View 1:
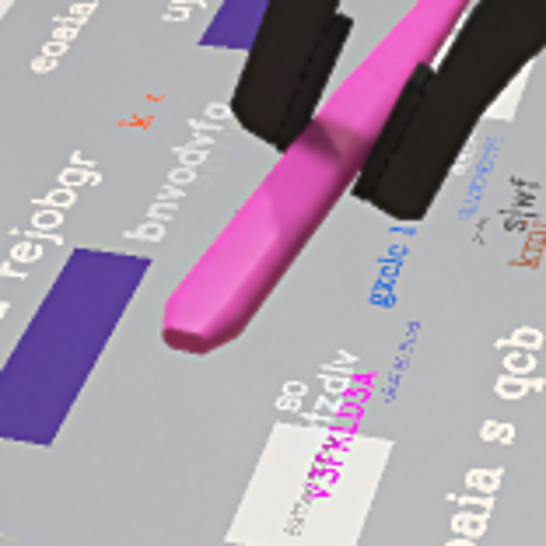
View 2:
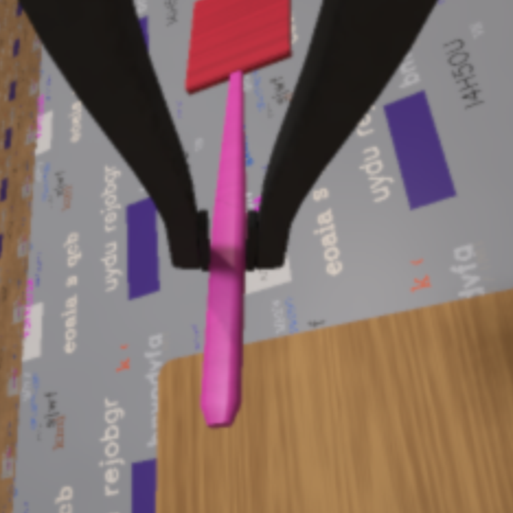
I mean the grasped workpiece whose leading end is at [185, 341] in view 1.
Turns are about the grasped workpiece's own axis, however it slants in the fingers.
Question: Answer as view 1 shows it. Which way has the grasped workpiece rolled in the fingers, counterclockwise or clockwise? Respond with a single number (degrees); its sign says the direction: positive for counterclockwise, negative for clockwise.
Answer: 25.1
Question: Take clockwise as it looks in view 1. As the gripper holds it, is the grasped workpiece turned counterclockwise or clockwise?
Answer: Counterclockwise
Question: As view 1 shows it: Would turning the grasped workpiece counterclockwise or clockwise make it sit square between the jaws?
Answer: Clockwise
